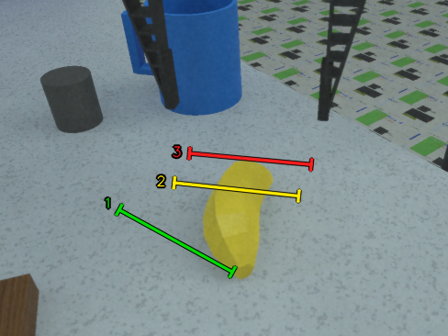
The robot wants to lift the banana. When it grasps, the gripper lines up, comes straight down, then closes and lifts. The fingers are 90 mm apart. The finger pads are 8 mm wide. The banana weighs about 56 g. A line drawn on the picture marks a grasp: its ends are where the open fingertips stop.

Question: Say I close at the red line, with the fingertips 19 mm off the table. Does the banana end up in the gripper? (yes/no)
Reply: no
